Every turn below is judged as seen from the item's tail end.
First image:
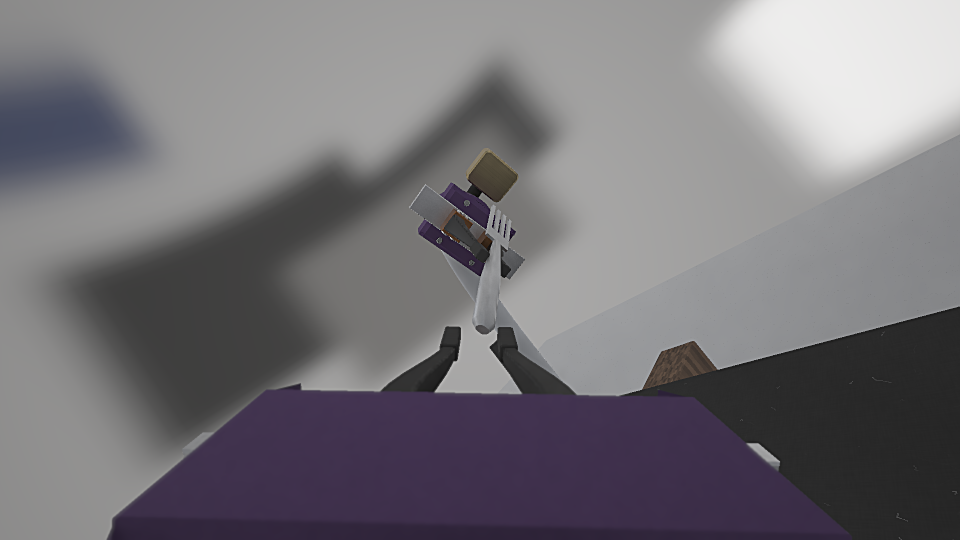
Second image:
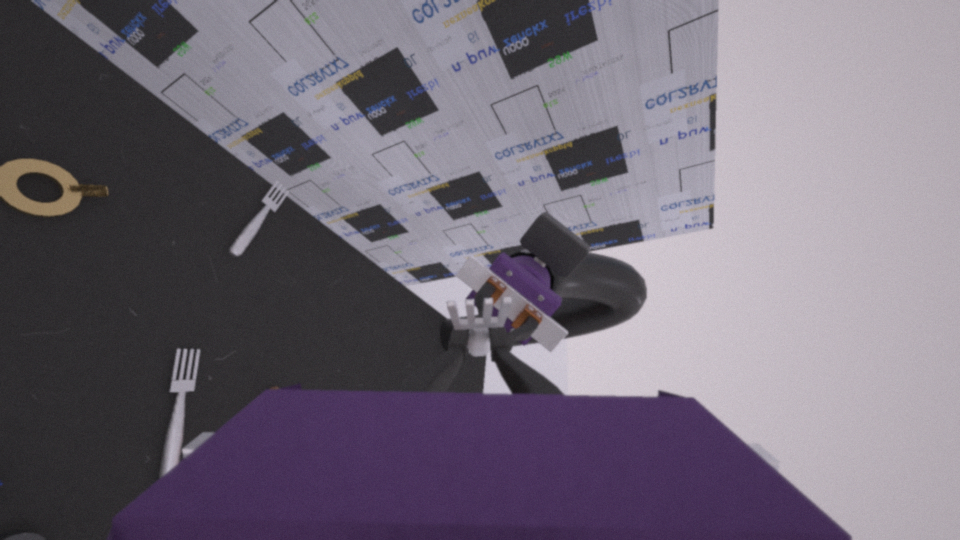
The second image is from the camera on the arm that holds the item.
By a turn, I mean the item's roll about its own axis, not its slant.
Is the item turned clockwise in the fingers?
No
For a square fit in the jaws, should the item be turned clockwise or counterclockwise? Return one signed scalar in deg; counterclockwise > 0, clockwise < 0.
-5
